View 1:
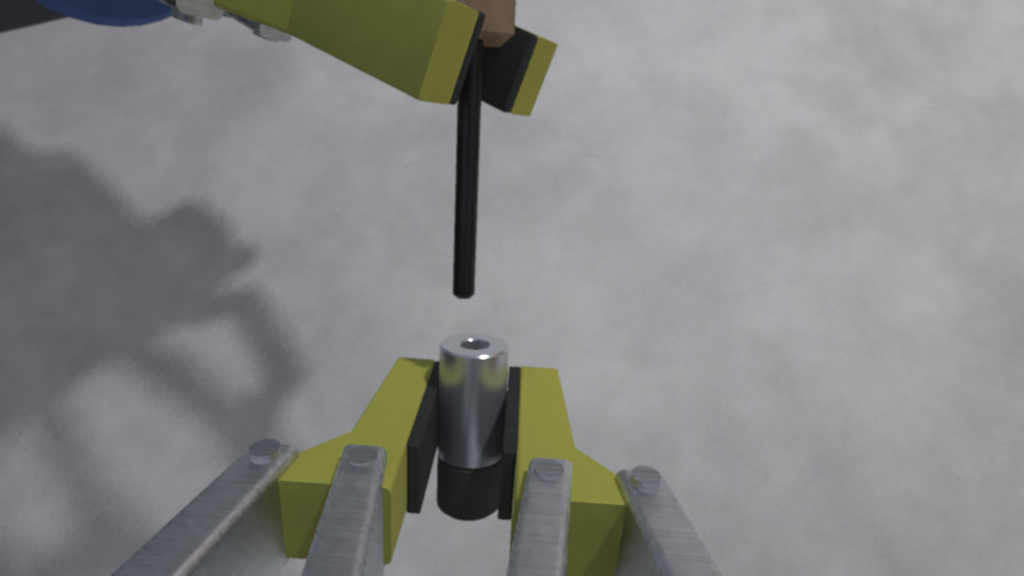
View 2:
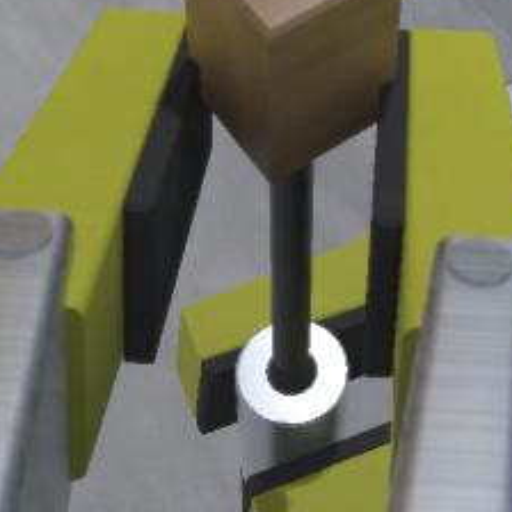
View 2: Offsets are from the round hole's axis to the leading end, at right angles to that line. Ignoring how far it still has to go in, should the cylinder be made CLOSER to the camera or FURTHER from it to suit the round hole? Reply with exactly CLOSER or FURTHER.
FURTHER
